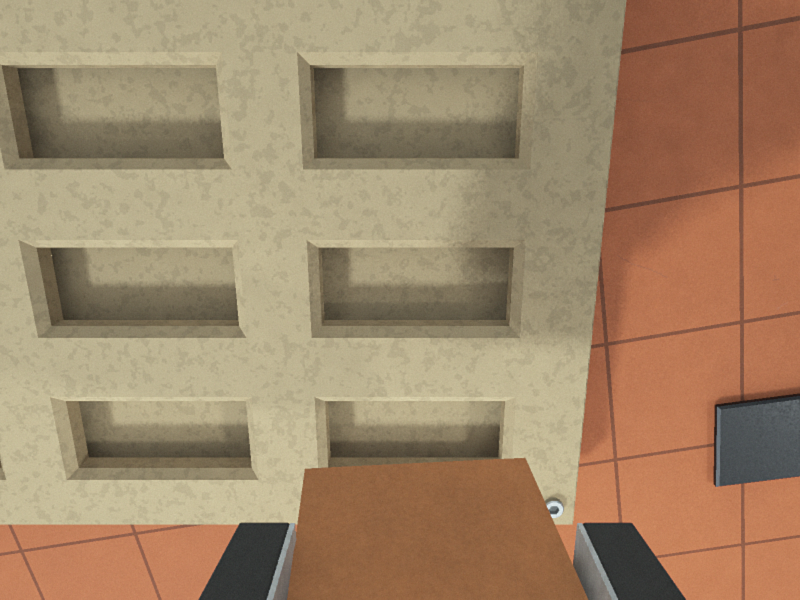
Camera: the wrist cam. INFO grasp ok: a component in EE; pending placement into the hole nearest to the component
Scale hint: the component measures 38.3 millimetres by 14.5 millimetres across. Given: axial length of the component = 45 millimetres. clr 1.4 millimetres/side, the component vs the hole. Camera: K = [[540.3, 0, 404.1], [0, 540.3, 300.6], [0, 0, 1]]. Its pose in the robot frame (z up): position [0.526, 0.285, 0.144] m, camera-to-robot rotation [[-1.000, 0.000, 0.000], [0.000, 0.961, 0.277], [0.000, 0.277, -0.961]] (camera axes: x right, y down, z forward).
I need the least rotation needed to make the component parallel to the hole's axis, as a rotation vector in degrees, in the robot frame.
[6, 5, 0]

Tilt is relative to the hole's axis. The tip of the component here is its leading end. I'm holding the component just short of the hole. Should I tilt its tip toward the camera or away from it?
Away from the camera.

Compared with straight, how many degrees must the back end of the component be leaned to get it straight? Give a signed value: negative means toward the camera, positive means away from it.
-6°

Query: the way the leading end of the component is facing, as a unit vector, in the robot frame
[0.08, -0.11, -0.99]

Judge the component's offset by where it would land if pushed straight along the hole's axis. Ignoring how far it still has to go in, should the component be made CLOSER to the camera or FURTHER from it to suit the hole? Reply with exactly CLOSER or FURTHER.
FURTHER

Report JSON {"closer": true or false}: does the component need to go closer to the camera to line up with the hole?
{"closer": false}

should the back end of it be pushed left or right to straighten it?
left

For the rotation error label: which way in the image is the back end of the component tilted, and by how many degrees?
Right, 4°

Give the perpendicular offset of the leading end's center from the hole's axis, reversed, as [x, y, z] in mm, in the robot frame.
[-0.3, 5.0, 0.0]

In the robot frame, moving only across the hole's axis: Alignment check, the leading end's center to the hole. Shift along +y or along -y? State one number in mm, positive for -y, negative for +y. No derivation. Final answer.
-5.0

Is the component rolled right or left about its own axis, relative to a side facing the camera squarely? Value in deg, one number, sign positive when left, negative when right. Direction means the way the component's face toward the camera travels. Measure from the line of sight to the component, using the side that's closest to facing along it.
-7
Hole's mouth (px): [415, 439]
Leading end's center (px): [416, 495]
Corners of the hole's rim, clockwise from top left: [323, 405], [506, 405], [502, 472], [326, 472]
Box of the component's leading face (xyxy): [304, 457, 525, 533]
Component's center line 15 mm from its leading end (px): [426, 565]
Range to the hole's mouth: 12.8 cm
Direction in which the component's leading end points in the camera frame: [-0.08, -0.38, 0.92]
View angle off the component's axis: 43°
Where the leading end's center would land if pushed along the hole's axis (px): [413, 420]
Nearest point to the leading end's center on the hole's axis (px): [417, 519]
